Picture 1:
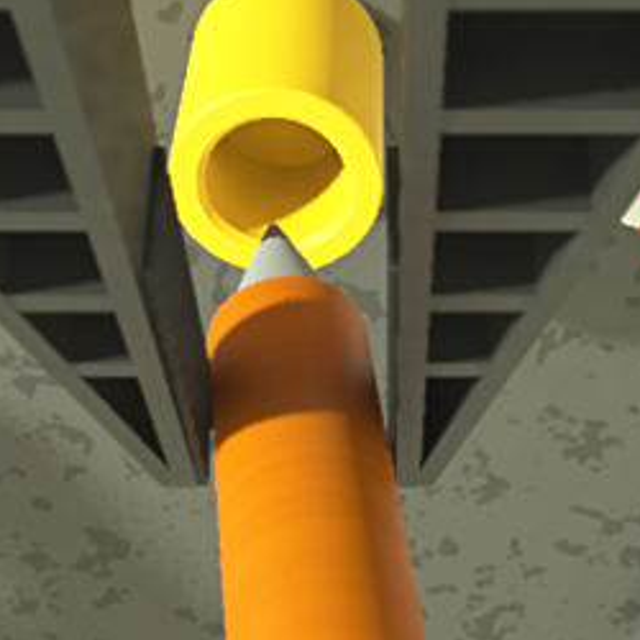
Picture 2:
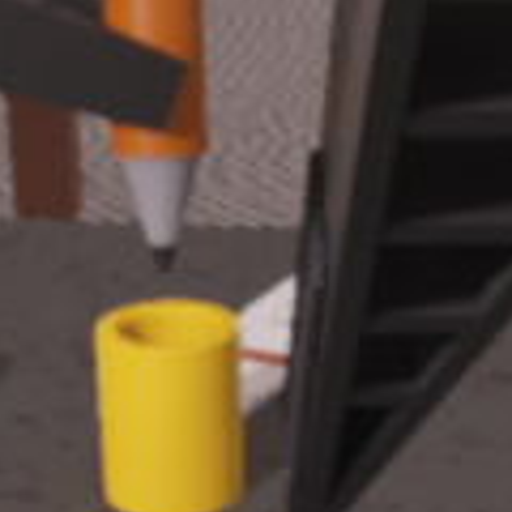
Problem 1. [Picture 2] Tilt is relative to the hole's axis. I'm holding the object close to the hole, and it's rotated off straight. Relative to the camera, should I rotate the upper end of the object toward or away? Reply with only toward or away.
toward
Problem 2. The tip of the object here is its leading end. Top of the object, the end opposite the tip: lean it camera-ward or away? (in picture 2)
Camera-ward
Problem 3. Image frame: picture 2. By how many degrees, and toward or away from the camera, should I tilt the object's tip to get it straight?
7 degrees, away from the camera.
